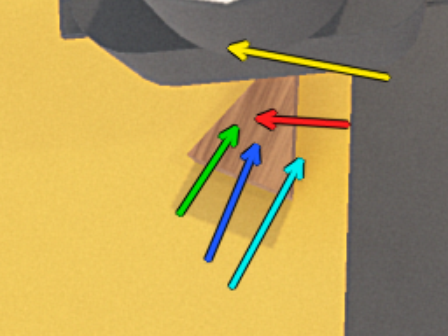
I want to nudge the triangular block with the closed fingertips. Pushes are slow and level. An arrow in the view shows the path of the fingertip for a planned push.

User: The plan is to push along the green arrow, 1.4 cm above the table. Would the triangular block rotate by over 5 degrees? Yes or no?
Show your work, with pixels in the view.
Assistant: The push goes from (179, 213) to (235, 128).
In the view, it goes mostly up.
The center of mass is at (260, 131).
The push's line passes left of the center of mass.
Pushing up, left of the center of mass, turns it clockwise.
Answer: Yes
